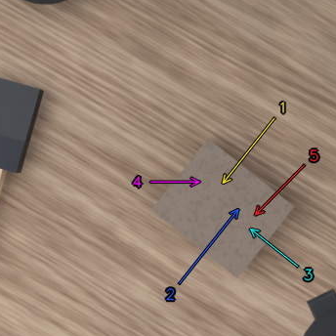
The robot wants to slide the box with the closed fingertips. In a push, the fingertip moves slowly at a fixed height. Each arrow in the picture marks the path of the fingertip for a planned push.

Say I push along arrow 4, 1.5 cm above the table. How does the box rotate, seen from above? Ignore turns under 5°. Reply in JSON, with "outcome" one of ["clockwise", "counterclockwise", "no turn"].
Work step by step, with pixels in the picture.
The push goes from [150, 181] to [199, 181].
In the picture, it goes mostly right.
The center of mass is at [222, 207].
The push's line passes above the center of mass.
Pushing right, above the center of mass, turns it clockwise.
Answer: {"outcome": "clockwise"}
